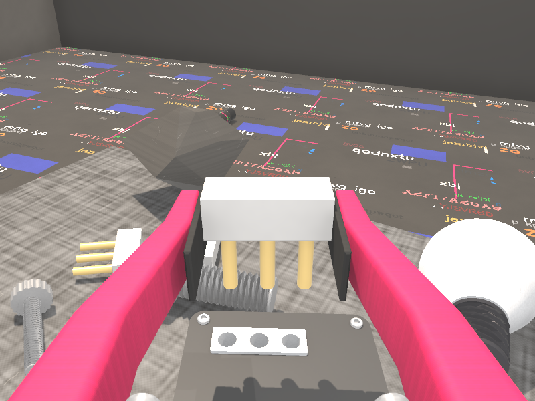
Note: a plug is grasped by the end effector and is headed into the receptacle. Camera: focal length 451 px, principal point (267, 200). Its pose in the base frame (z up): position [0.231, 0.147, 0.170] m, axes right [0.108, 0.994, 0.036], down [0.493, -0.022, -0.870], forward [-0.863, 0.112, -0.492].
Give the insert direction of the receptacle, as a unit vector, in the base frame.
[0.00, 0.00, -1.00]
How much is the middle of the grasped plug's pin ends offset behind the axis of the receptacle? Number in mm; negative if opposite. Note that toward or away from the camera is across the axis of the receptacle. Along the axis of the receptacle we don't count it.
-6.9
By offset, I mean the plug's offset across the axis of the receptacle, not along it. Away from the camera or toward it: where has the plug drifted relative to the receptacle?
Toward it
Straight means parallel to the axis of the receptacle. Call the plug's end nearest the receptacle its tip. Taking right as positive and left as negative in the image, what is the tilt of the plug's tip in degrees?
2°
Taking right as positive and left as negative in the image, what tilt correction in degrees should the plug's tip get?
-2°
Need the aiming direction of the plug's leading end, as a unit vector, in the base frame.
[-0.01, 0.04, -1.00]
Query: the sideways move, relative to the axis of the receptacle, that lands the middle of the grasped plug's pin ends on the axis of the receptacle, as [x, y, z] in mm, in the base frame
[-7.1, -1.2, 0.0]
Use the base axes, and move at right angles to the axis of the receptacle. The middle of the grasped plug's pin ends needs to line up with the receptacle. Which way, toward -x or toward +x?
-x
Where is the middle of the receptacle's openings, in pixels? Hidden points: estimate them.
(259, 338)
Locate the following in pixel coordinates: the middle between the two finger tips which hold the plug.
(267, 212)
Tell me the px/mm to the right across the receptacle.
2.7
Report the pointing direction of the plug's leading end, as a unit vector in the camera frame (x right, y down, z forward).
[0.00, 0.86, 0.50]
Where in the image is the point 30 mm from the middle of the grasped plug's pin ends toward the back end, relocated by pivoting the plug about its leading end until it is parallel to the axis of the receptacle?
(271, 205)
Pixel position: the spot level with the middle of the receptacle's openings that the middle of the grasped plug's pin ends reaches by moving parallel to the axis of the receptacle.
(264, 353)
